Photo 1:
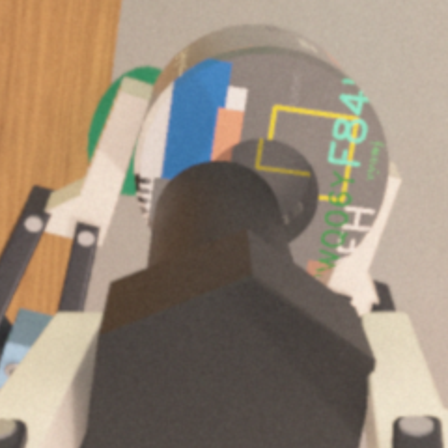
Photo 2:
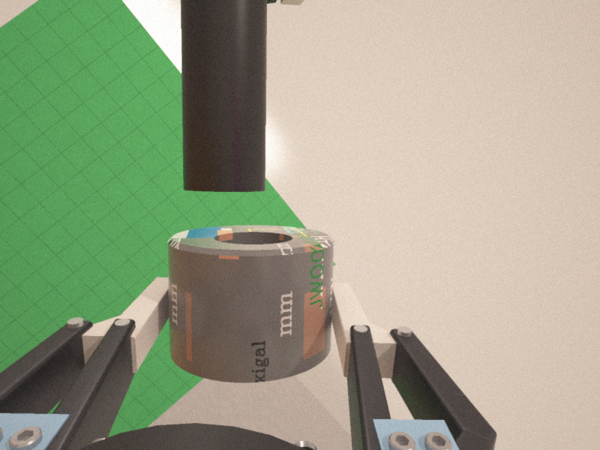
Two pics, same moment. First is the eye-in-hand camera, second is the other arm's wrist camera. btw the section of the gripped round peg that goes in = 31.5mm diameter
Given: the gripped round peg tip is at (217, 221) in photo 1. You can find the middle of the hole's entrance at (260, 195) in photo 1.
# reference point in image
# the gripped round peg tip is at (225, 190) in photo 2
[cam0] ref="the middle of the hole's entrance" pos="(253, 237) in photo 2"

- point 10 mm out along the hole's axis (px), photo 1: (262, 206)
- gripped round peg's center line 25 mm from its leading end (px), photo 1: (220, 255)
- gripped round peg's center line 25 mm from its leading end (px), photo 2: (225, 125)
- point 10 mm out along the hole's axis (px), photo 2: (254, 213)
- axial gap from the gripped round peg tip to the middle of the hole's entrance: 1.94 cm
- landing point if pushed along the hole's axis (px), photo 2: (225, 238)
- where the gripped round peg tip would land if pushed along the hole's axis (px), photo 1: (216, 198)
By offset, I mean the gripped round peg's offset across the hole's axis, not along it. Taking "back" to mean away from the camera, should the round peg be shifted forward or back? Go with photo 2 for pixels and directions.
back
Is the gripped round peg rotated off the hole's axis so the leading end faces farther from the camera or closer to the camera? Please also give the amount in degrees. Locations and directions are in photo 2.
0.0°
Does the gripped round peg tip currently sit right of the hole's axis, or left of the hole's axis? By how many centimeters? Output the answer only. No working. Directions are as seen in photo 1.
1.17 cm left
